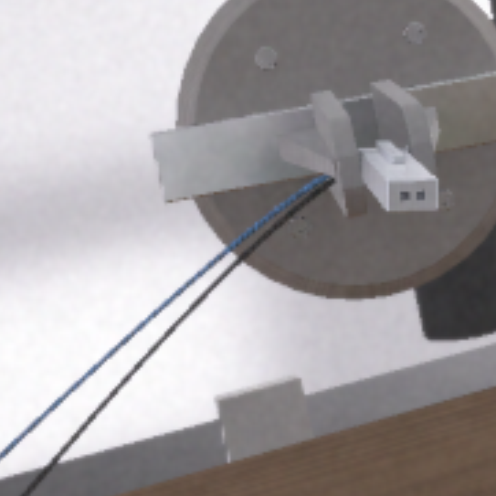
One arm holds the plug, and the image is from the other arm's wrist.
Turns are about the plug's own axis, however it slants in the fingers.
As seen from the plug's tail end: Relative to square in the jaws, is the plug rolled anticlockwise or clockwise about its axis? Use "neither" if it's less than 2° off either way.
Anticlockwise
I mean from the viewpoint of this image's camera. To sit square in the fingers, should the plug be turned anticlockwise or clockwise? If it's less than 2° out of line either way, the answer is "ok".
Anticlockwise
